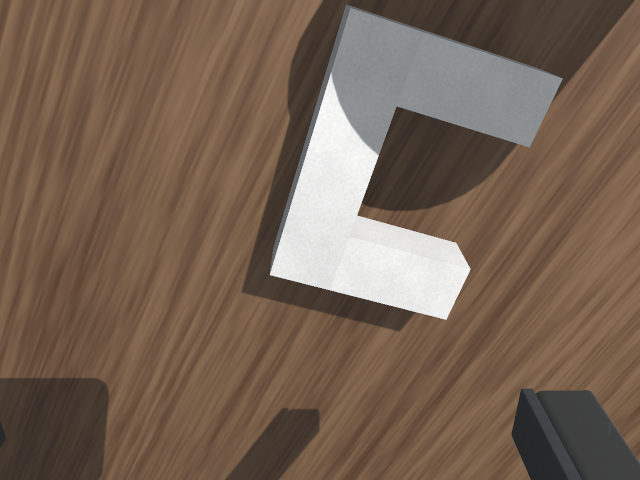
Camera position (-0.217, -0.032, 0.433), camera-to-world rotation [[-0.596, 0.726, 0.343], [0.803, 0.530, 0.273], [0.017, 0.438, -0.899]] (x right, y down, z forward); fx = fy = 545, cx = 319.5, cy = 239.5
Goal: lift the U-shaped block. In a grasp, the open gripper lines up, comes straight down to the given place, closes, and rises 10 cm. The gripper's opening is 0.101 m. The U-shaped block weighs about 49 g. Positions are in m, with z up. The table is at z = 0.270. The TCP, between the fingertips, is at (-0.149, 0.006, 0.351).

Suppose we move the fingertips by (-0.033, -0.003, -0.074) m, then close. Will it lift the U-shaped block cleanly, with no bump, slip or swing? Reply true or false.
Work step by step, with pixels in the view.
Open fingertips: (161, 158) and (502, 159)
Their height above the table: 0.007 m
Way in: clear.
The fingers overlap it by 0.011 m from their tips.
Width at the pads: 0.022 m
Once gripped, the pads press on it head-on.
Weight: about 49 g
Center of mass: (384, 169), 0.015 m horizontally from the middle of where it's gripped
The pads can hold that.
Answer: true
